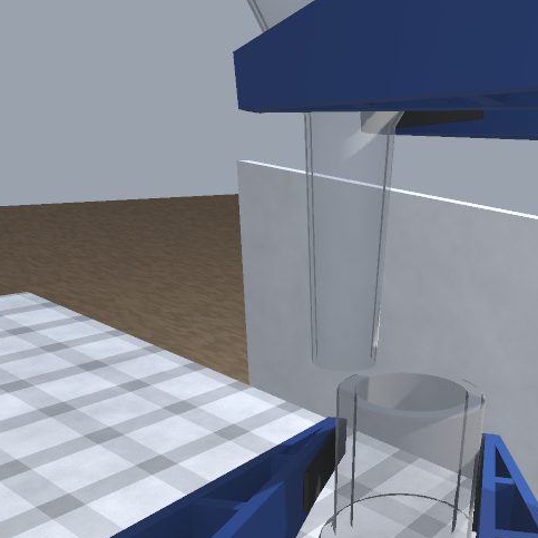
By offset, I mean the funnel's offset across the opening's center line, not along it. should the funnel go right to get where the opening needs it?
yes
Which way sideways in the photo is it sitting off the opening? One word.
left
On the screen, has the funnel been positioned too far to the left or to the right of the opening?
It has been positioned too far to the left.
